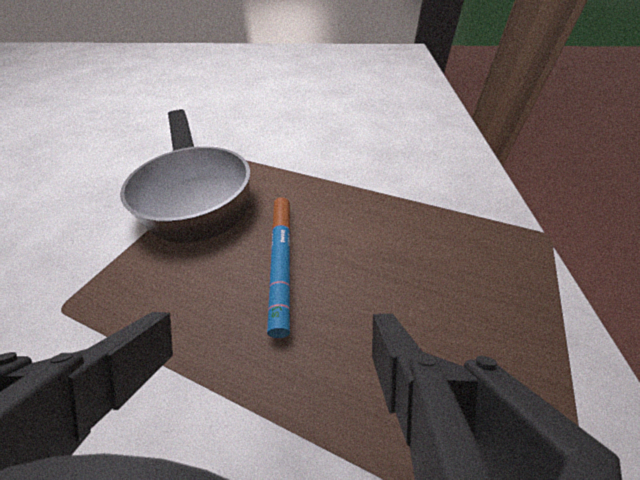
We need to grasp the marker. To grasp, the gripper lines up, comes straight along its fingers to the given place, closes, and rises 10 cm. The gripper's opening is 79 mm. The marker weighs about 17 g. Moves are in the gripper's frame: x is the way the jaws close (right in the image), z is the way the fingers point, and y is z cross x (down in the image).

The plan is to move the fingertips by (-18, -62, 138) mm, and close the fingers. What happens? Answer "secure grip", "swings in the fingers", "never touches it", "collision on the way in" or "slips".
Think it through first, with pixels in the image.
Open fingertips: (231, 190) and (325, 190)
Their height above the table: 51 mm
Way in: clear.
Between the pads: nothing. They close 37 mm to the side of it.
Answer: never touches it
